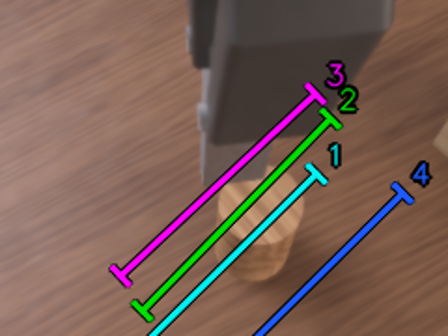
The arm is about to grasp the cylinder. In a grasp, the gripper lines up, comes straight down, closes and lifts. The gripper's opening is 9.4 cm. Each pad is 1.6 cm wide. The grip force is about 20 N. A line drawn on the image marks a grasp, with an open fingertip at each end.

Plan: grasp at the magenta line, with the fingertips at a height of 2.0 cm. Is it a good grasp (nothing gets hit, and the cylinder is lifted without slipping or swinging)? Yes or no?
No
